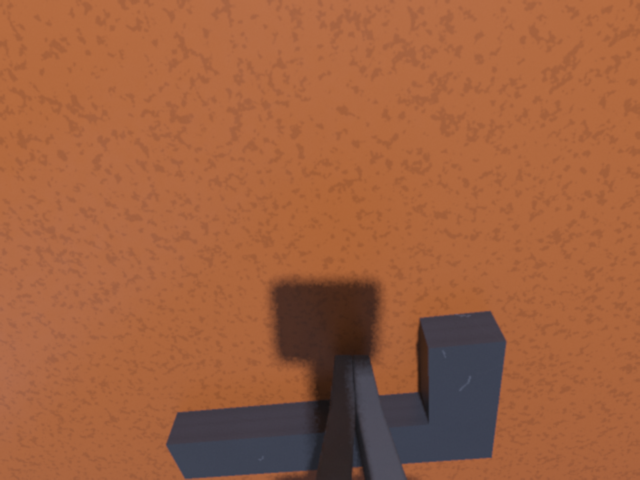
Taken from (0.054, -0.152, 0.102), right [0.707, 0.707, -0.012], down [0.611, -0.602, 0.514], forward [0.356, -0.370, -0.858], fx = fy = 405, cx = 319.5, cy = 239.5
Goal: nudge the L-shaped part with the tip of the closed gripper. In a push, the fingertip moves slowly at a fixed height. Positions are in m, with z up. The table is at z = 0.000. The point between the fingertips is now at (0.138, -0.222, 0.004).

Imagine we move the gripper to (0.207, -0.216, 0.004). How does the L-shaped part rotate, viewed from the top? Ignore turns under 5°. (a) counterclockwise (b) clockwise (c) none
b
